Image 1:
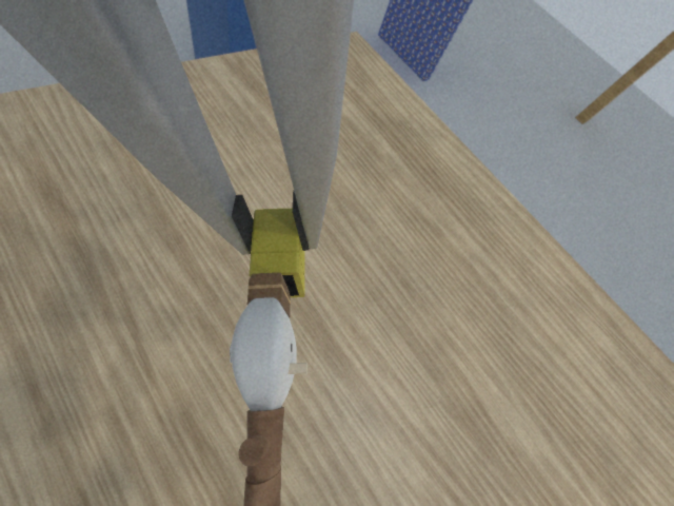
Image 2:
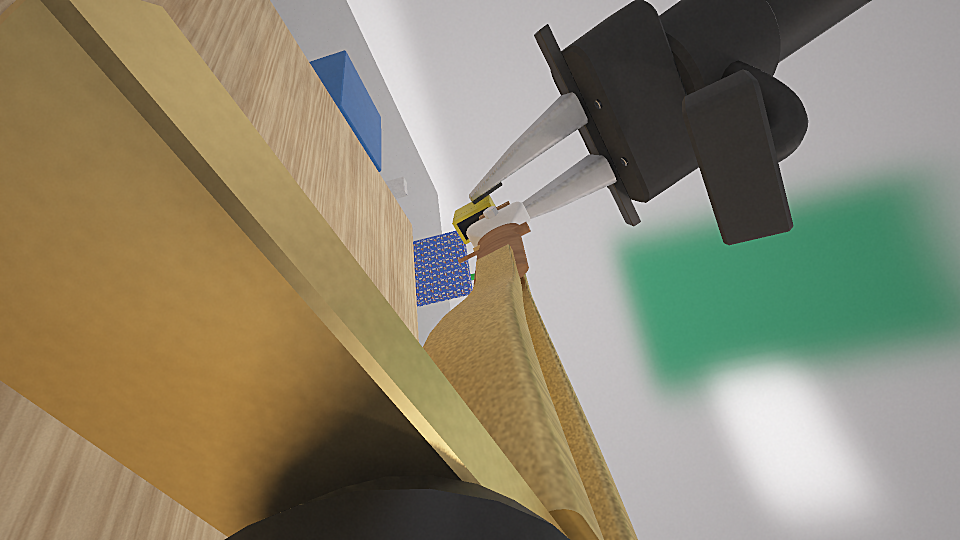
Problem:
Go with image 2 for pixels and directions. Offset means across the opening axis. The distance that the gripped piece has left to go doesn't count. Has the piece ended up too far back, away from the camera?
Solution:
No
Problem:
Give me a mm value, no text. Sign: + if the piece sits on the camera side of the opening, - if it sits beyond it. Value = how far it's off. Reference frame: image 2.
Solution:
5.5
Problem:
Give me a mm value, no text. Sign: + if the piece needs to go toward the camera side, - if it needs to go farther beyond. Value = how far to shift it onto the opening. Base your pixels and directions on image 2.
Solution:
-5.5
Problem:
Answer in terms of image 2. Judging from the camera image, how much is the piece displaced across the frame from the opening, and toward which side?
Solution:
11.8 mm toward the right
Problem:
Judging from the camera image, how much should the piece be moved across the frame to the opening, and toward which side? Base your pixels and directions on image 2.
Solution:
11.8 mm toward the left
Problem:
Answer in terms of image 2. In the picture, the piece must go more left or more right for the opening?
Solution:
More left
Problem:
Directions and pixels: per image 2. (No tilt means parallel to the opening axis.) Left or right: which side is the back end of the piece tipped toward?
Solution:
Left
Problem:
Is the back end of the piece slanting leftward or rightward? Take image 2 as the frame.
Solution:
It slants leftward.
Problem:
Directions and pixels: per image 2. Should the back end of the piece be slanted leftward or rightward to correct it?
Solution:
It should be slanted rightward.
